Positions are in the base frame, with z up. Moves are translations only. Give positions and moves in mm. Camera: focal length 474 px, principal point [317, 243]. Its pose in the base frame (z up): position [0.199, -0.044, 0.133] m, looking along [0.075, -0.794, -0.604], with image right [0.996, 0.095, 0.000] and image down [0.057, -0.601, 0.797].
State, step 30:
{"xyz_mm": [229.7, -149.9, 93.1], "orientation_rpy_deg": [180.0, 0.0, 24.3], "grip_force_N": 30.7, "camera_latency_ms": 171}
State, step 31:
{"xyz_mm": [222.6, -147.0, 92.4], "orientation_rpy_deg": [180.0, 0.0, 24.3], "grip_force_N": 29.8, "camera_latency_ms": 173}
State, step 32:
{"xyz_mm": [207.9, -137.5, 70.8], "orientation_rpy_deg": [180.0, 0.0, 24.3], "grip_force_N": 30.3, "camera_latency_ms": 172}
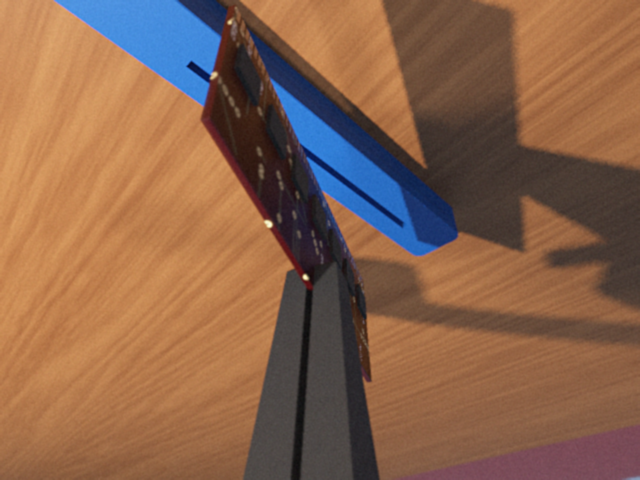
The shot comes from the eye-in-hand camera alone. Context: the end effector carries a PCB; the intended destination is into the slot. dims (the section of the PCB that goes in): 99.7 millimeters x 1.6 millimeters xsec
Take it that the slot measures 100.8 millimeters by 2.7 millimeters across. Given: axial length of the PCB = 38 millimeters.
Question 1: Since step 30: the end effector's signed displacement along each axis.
[-21.8, 12.4, -22.3]
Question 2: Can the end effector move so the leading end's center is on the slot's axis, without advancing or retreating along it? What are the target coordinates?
[210.0, -154.1, 70.8]
